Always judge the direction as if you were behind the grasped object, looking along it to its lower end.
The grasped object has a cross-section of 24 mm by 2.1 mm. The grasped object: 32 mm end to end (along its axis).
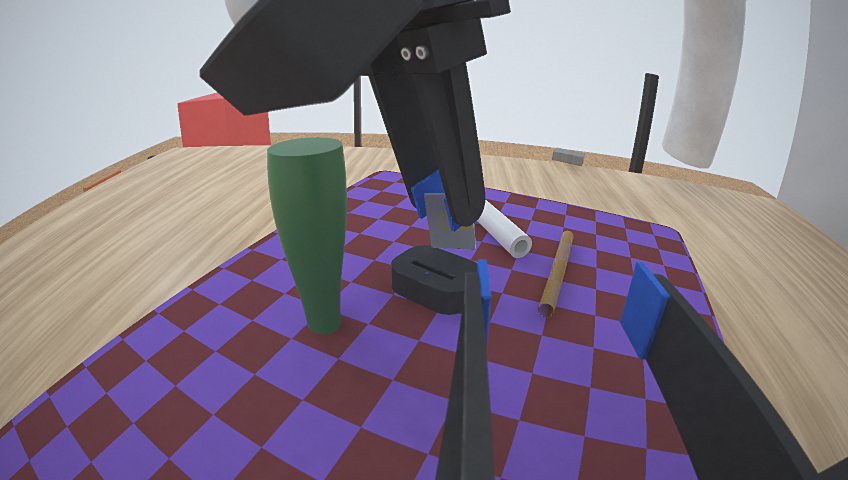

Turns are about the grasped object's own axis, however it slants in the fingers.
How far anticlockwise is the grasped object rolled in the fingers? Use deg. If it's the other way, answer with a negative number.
32
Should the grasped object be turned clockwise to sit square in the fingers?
Yes
